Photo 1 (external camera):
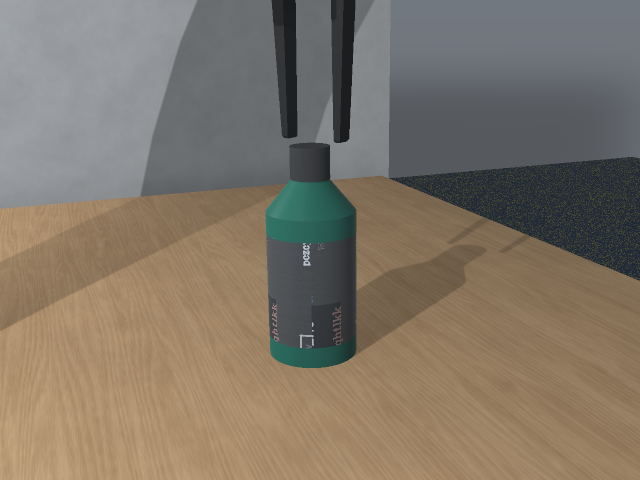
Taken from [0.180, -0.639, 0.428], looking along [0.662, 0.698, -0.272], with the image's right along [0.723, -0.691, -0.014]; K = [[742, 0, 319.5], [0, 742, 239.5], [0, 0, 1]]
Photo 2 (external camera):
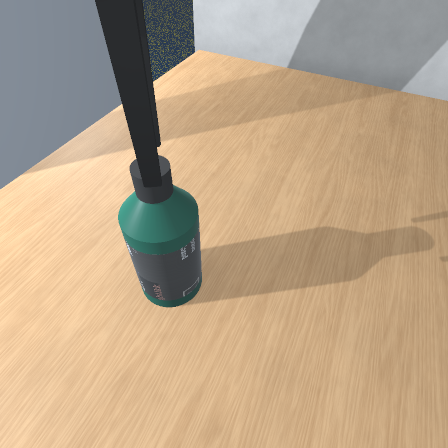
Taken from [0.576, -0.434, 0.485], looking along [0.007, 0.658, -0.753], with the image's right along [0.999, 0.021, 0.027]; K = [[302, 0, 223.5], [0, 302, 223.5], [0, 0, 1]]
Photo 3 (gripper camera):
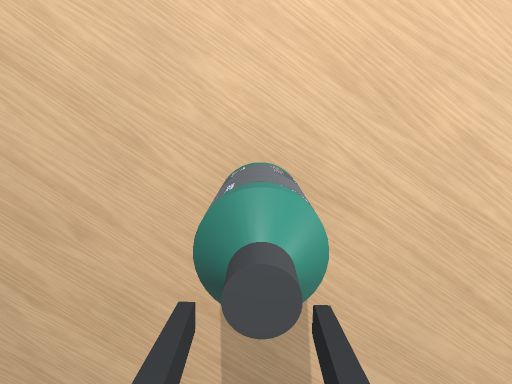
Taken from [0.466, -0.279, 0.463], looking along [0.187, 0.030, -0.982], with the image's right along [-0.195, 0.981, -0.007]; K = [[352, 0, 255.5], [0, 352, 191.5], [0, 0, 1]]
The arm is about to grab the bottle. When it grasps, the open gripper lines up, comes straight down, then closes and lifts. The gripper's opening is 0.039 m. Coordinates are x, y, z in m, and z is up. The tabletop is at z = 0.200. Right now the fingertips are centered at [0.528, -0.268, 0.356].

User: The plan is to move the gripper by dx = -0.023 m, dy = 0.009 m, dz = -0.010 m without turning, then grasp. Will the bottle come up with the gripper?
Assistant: No

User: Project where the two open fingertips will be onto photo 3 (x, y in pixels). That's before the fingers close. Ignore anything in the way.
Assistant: [236, 246] and [347, 249]

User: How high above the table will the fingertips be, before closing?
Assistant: 0.146 m

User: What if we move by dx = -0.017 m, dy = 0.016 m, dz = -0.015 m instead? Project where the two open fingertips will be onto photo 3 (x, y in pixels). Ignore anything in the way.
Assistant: [252, 258] and [358, 260]

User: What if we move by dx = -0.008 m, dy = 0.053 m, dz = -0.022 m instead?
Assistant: [341, 292] and [440, 295]

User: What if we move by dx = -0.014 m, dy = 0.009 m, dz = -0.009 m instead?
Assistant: [231, 269] and [341, 272]

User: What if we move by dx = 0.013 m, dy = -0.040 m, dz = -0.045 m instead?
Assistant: [123, 272] and [207, 274]

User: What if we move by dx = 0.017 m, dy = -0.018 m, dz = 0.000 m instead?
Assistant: [135, 350] and [250, 353]

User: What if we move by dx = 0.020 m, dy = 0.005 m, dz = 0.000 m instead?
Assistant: [200, 368] and [313, 371]
